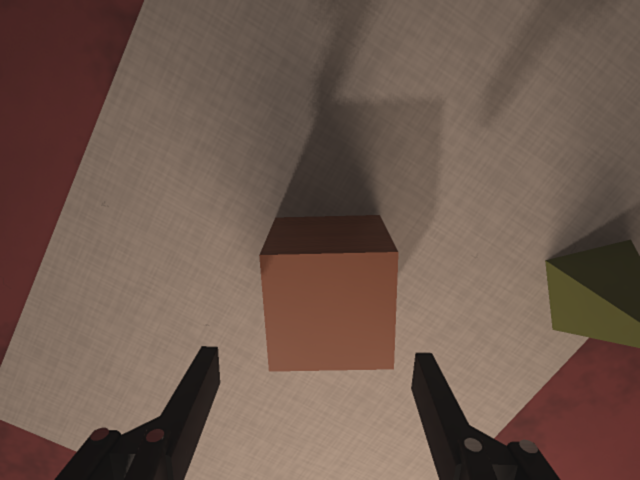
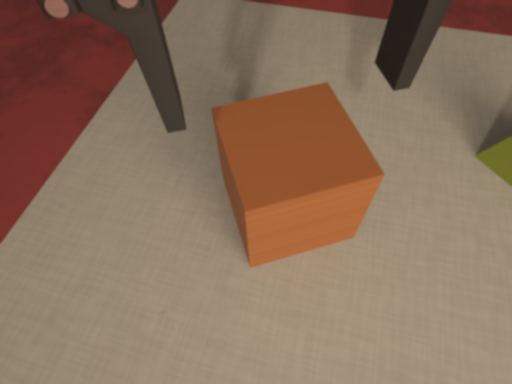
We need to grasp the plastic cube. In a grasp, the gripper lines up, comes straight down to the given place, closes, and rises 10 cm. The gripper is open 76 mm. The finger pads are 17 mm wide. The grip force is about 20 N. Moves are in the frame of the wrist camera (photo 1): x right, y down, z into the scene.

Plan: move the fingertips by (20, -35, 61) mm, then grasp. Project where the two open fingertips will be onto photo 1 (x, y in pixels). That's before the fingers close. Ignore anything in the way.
(283, 266) and (423, 270)

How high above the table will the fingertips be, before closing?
24 mm

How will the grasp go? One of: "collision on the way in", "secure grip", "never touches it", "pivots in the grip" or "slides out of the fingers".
collision on the way in
